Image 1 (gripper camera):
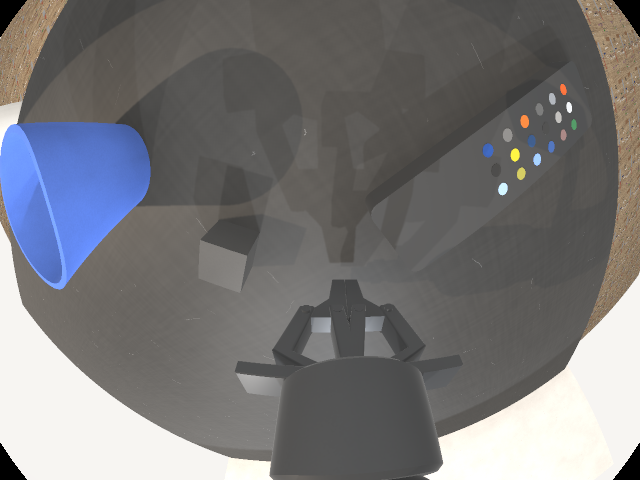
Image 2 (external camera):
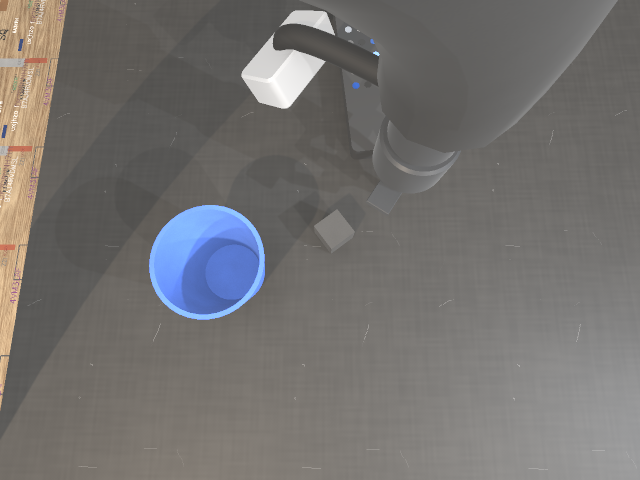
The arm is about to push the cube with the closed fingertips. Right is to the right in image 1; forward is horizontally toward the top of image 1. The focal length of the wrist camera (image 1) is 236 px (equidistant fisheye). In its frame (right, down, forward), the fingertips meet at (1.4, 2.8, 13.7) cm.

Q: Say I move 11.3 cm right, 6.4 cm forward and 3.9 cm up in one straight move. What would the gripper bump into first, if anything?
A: Nothing
